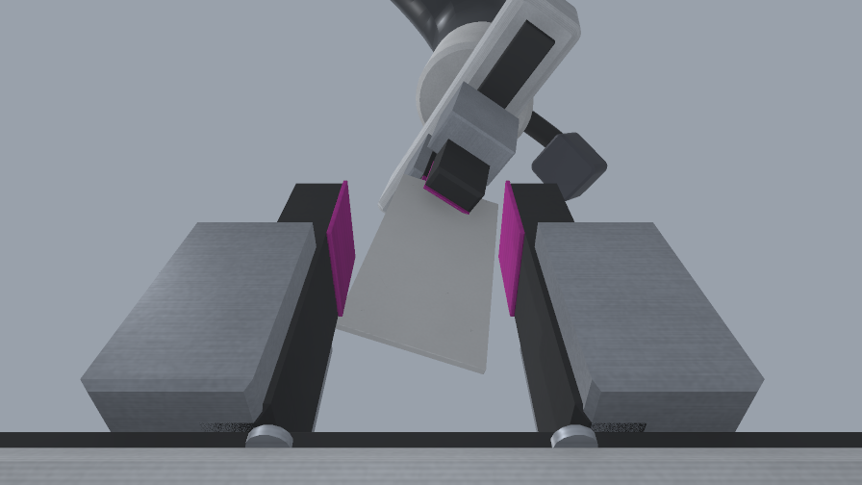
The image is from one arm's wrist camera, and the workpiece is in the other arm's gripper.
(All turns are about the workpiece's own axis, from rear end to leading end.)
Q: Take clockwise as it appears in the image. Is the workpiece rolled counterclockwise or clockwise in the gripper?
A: counterclockwise
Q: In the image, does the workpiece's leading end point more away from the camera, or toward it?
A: toward
